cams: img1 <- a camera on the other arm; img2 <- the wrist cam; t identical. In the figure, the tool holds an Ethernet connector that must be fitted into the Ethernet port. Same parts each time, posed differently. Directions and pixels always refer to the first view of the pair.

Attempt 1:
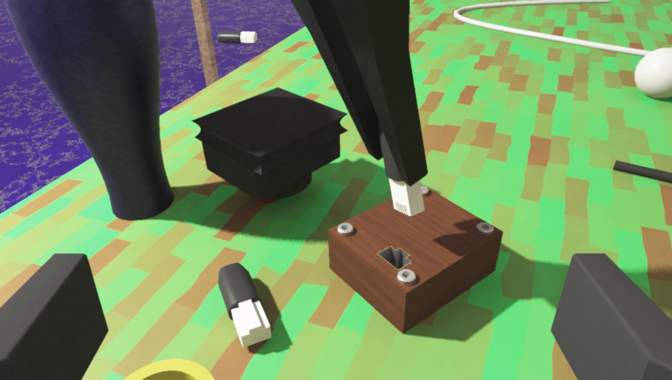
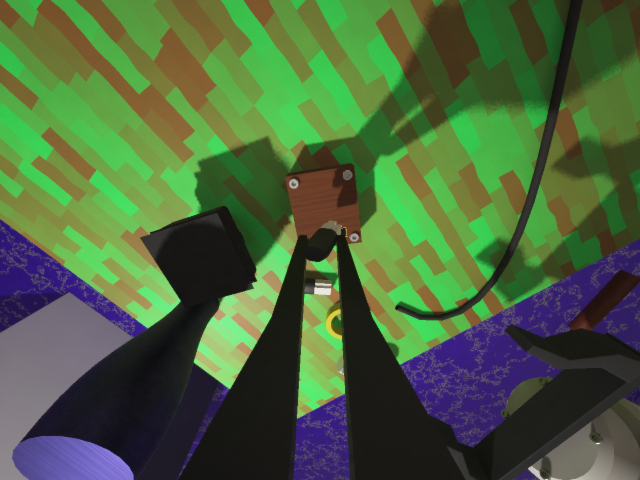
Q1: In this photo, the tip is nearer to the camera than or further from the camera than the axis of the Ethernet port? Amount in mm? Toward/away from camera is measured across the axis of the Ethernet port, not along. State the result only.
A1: further, 10.1 mm
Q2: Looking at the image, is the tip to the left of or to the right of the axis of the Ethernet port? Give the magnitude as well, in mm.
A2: right, 4.8 mm
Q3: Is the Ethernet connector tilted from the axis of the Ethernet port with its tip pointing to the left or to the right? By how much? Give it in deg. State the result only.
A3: right, 12°
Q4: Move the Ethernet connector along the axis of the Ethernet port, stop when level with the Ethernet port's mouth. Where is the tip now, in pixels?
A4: [406, 242]
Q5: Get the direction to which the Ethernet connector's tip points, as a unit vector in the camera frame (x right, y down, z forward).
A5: [0.20, 0.92, 0.33]
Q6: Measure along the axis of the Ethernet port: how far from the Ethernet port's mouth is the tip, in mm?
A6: 16.9 mm

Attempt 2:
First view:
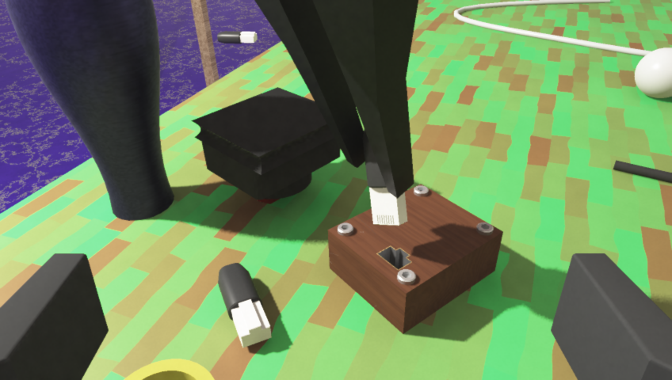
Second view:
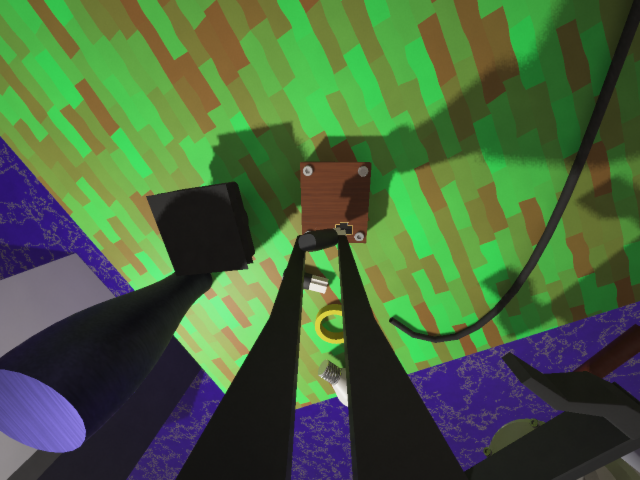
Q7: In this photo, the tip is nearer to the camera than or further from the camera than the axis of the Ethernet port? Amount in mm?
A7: further, 2.7 mm
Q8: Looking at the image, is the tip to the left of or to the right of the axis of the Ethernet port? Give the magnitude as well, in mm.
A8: left, 2.2 mm
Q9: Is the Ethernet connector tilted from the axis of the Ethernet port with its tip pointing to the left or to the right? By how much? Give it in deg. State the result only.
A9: right, 9°
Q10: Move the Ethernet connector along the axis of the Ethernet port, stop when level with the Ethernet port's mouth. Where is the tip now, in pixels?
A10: [389, 253]
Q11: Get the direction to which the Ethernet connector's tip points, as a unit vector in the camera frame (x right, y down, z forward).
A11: [0.12, 0.98, 0.14]
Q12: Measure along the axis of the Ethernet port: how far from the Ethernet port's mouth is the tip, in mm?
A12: 15.5 mm

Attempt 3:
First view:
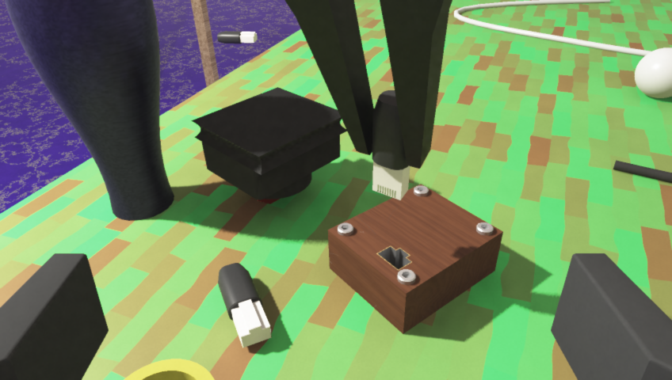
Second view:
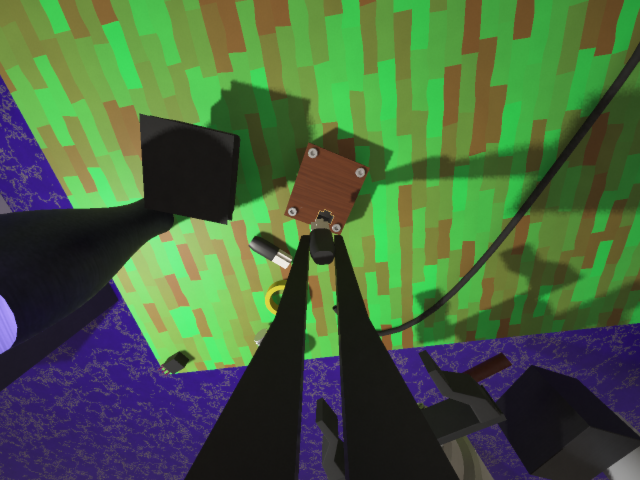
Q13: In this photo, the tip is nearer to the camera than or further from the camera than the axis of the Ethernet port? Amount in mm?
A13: further, 4.3 mm
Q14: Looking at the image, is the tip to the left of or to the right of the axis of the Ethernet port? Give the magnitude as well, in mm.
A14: left, 2.8 mm
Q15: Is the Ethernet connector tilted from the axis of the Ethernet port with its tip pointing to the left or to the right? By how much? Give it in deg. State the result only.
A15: left, 1°
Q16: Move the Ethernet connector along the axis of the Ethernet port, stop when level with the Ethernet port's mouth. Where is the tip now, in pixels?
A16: [387, 250]
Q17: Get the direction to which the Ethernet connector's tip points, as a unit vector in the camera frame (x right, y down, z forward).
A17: [0.04, 0.75, 0.66]
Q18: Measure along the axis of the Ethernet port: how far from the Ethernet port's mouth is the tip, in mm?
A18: 29.8 mm

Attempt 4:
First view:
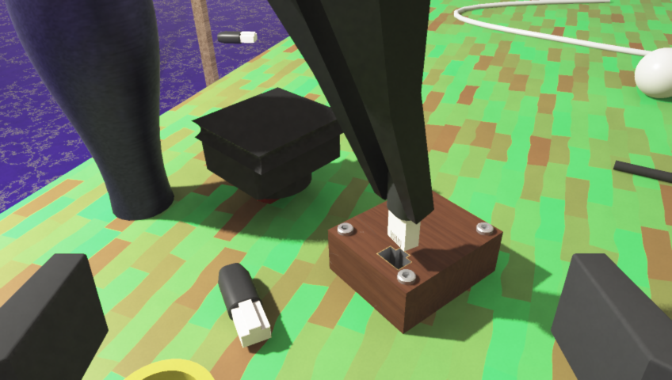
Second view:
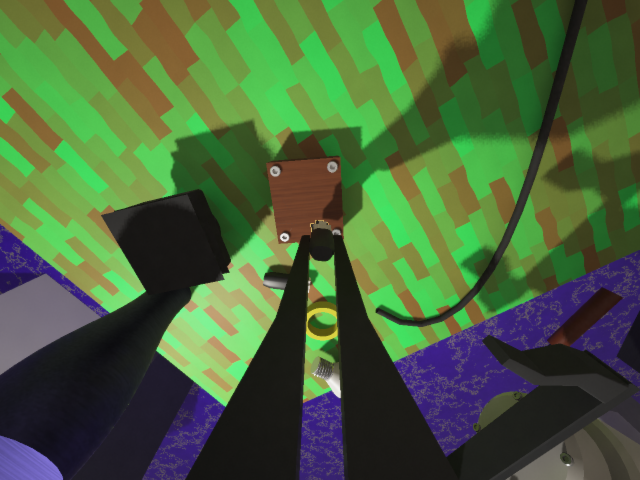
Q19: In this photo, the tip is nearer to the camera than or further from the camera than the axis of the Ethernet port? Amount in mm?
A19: further, 0.6 mm
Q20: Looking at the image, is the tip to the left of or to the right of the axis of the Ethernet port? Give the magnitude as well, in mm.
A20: right, 3.0 mm
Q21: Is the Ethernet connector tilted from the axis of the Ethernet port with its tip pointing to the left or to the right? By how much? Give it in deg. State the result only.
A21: 0°
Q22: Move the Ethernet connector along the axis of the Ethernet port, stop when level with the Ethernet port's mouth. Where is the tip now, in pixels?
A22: [401, 257]
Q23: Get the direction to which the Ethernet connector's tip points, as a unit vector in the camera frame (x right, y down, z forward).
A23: [0.03, 0.83, 0.56]
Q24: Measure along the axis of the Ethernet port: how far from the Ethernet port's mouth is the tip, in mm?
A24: 8.8 mm

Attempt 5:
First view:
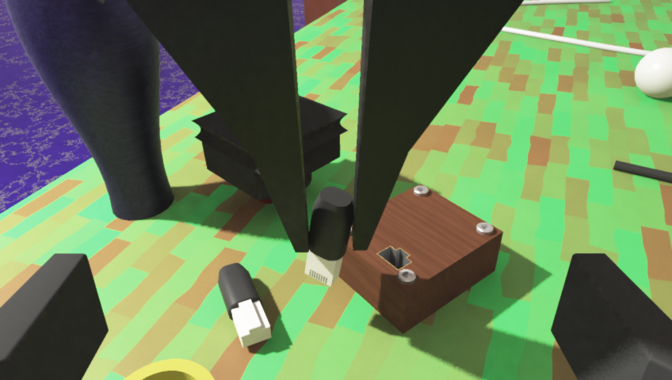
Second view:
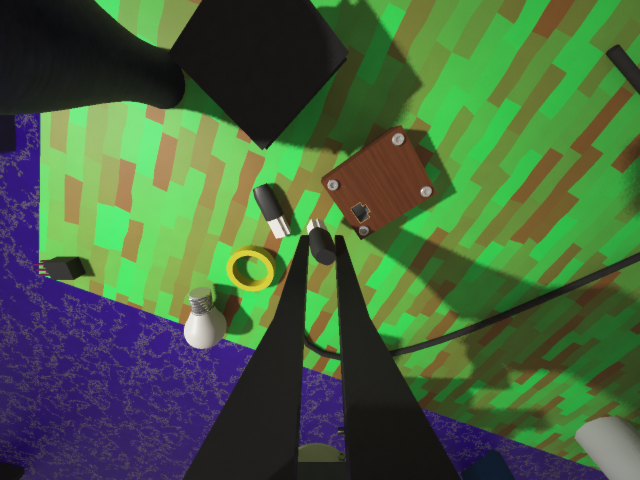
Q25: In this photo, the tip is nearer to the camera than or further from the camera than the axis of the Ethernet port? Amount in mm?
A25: nearer, 11.5 mm
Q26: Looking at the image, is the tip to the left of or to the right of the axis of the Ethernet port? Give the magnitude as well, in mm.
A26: left, 28.6 mm
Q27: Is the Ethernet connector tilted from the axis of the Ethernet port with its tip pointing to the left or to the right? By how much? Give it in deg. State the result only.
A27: left, 10°
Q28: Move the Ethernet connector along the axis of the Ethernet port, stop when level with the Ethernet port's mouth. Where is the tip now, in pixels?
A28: [321, 277]
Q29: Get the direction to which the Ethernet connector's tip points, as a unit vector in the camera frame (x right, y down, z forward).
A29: [-0.13, 0.77, 0.63]
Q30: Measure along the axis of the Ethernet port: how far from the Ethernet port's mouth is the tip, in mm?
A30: 1.2 mm
